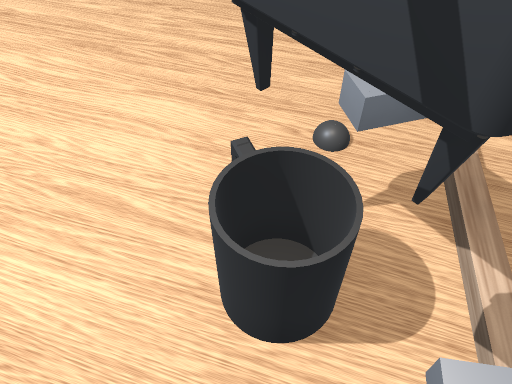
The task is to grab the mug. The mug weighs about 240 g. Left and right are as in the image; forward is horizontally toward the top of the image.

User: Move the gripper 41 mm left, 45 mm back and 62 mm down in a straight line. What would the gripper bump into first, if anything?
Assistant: Nothing
